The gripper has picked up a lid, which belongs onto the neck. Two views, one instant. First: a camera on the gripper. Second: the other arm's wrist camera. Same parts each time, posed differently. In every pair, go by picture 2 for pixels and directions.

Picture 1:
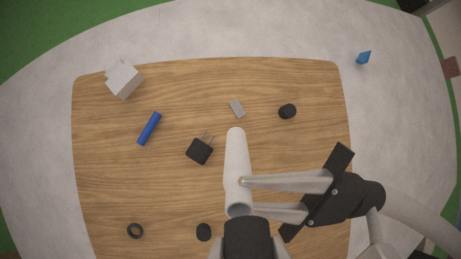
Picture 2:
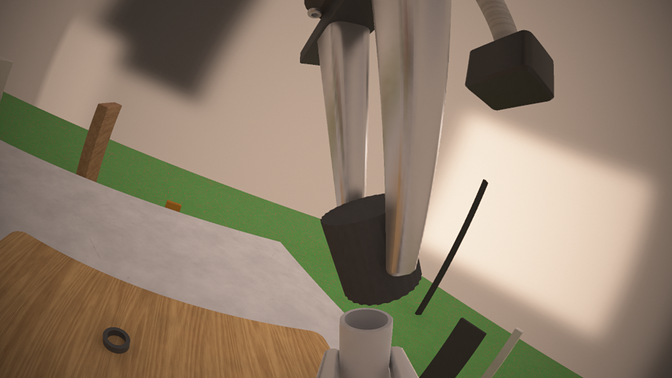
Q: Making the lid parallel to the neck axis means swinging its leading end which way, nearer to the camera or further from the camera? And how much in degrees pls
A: Nearer, 10.3 deg
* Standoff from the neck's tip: 12.9 mm

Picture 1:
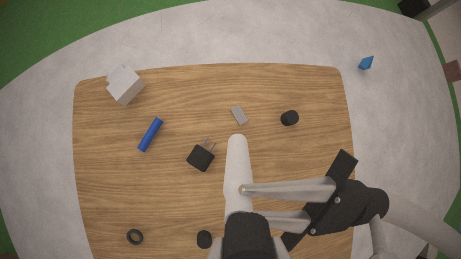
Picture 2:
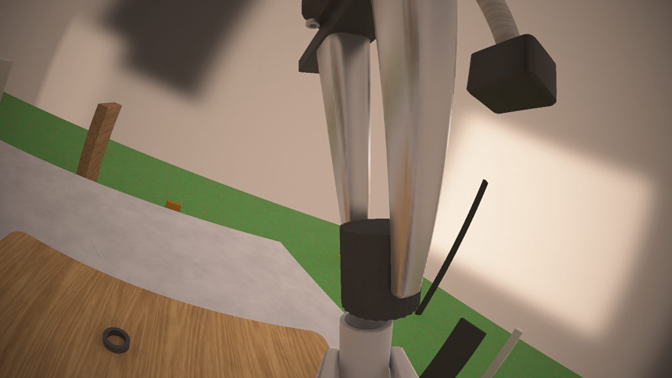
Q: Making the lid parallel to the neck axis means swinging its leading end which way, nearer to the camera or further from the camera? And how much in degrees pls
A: Nearer, 1.6 deg
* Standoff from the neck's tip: 6.9 mm
